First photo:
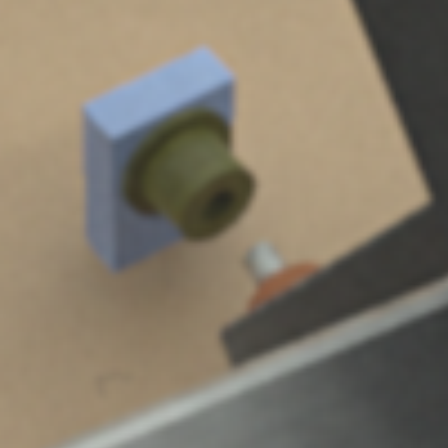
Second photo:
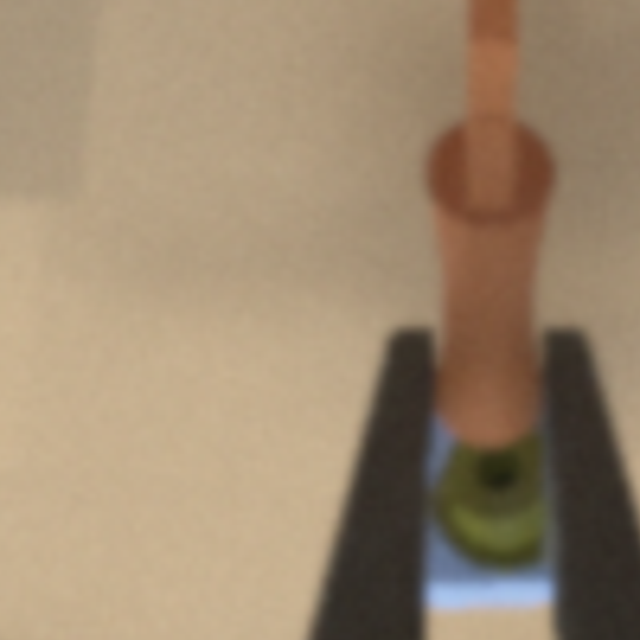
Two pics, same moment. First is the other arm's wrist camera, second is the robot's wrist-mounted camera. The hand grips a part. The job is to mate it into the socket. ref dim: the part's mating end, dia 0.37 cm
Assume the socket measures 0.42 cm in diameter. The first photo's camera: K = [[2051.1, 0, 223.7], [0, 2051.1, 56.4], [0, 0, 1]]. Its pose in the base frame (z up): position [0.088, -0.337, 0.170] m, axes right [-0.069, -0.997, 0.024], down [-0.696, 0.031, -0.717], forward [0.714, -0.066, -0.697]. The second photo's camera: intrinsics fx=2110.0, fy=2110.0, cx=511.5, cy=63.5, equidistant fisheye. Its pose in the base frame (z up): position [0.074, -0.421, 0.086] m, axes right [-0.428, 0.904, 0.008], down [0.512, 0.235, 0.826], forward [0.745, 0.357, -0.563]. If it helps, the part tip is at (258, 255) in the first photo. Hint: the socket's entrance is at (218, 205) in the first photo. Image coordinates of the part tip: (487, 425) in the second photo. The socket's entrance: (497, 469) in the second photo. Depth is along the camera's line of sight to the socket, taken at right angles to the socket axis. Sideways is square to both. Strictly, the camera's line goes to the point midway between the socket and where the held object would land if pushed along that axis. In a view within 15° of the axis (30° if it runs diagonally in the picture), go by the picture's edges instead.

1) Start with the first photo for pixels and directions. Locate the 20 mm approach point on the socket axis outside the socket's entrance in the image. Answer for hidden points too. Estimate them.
(339, 333)

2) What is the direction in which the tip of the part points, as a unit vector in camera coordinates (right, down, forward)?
[-0.48, -0.63, 0.62]

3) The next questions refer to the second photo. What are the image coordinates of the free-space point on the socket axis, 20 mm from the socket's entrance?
(467, 369)

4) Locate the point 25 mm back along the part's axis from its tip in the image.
(489, 281)

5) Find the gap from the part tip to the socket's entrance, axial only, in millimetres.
7

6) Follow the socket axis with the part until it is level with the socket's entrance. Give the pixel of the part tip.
(497, 457)

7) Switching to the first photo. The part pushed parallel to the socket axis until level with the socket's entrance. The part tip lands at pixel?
(218, 213)

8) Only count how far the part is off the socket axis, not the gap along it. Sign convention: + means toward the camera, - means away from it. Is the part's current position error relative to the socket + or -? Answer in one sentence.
The error is -.

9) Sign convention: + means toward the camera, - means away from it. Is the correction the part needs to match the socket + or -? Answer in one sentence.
The correction is +.
